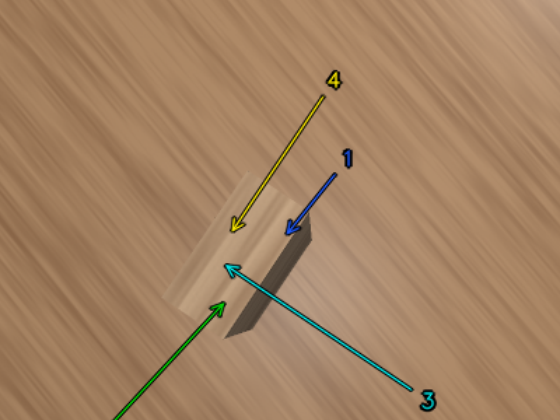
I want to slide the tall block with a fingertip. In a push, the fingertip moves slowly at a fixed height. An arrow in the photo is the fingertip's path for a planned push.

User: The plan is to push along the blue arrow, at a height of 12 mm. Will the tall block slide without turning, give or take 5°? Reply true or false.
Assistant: true
